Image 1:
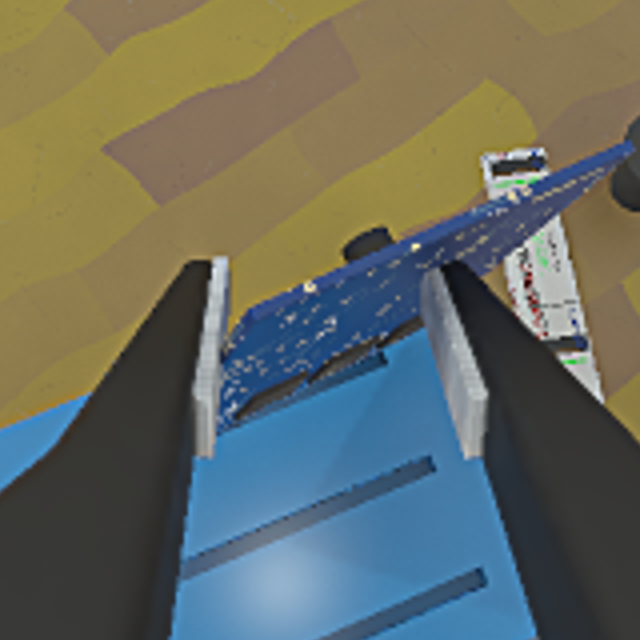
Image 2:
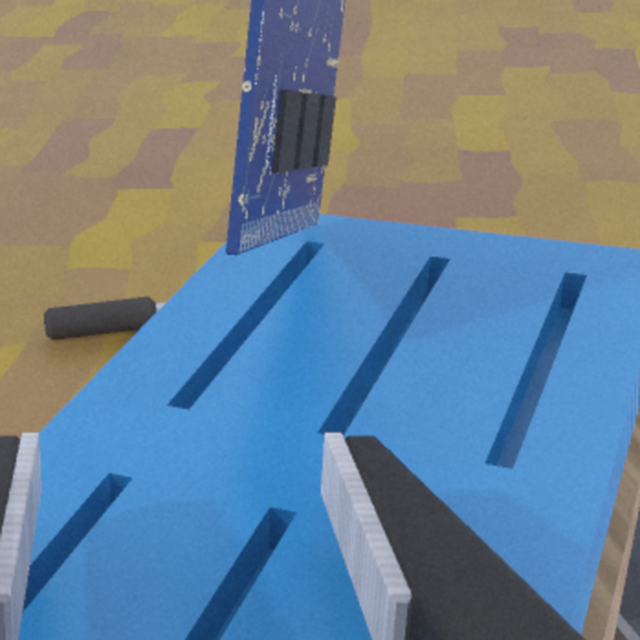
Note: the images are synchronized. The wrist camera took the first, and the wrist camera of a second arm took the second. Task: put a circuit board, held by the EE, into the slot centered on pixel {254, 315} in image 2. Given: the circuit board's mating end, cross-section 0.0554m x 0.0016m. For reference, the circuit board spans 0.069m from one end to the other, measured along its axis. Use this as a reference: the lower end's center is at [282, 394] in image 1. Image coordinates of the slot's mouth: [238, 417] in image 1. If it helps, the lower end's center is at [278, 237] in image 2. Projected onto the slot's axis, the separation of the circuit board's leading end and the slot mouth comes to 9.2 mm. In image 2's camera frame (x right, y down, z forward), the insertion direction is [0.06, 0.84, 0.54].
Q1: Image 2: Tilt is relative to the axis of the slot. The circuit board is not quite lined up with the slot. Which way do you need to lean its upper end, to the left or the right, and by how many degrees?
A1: To the left, 7°
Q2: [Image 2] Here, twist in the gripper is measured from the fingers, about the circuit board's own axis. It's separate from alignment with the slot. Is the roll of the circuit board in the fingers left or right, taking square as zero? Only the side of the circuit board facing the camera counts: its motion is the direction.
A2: right
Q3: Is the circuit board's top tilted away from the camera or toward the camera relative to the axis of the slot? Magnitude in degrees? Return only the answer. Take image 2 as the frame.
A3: away, 17 deg
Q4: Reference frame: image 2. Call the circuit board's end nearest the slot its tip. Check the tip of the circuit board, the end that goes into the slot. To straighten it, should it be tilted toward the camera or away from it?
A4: Away from it
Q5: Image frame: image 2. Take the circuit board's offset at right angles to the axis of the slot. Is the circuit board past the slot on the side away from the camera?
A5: Yes
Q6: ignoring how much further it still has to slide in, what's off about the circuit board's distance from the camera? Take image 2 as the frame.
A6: it's too far
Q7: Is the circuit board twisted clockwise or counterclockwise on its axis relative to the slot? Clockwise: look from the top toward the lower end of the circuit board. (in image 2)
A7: counterclockwise
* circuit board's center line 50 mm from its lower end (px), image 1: [396, 284]
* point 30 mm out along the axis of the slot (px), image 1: [231, 386]
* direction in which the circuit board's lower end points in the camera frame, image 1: [-0.29, 0.38, 0.88]
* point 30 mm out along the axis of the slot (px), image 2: [252, 115]
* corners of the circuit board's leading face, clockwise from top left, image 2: [226, 253], [308, 224], [317, 225], [238, 255]
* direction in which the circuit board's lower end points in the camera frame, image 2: [-0.08, 0.96, 0.28]
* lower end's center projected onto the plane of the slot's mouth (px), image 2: [278, 293]
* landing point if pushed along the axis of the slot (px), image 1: [282, 403]
